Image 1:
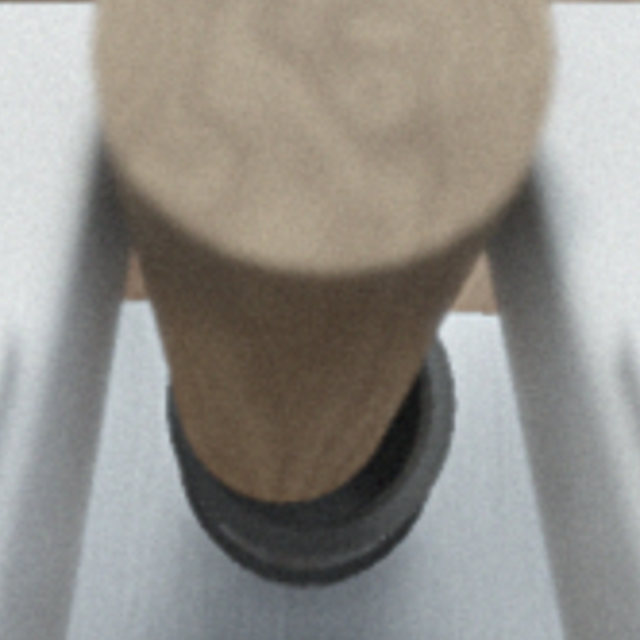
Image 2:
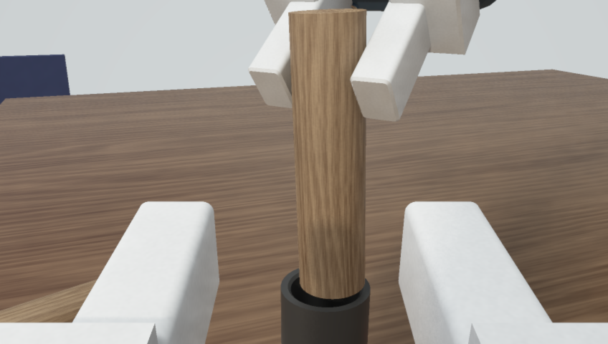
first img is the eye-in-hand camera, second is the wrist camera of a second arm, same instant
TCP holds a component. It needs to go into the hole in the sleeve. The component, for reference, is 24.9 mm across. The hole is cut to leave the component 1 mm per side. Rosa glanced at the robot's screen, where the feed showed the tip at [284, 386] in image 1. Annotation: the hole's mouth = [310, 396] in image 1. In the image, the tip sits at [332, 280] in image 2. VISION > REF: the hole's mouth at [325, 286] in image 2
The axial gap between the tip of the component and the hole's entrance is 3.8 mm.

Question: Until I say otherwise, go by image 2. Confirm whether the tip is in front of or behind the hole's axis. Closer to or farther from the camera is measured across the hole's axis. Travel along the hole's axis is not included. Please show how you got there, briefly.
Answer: Tip at [332, 280], hole at [325, 286]
Gap along the axis ≈ 3.8 mm
Pushed straight in, it lands at [332, 289]
Its miss has a component of 2.7 px toward the viewer
Scale that way ≈ 1.39 px/mm
Offset = 2.7 / 1.39 = 1.9 mm
=> In front

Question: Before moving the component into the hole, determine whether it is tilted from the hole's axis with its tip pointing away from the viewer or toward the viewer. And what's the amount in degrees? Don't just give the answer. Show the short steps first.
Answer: If it were straight, the component would be seen about 59° from end-on
It's seen about 58° from end-on
Its top leans 59 - 58 = 1° toward the viewer, so its tip points away from the viewer
=> Away, 1°

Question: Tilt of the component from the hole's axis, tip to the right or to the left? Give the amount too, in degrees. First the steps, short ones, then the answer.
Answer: Tip at [332, 280]
50 mm back along its center line: [329, 155]
If it were straight, that would be at [335, 154]
The difference has a component of 5.7 px to the left
At about 2.87 px/mm, that's 5.7 / 2.87 = 2.0 mm
Its top leans asin(2.0 / 50) = 2° that way, so its tip points to the right
=> Right, 2°
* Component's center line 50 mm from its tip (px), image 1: [296, 274]
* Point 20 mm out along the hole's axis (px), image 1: [313, 369]
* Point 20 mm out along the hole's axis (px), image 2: [326, 239]
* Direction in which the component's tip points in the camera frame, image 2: [0.04, 0.94, 0.33]
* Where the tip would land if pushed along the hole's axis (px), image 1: [284, 391]

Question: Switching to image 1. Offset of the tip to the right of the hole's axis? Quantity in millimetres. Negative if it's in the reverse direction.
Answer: -3.2
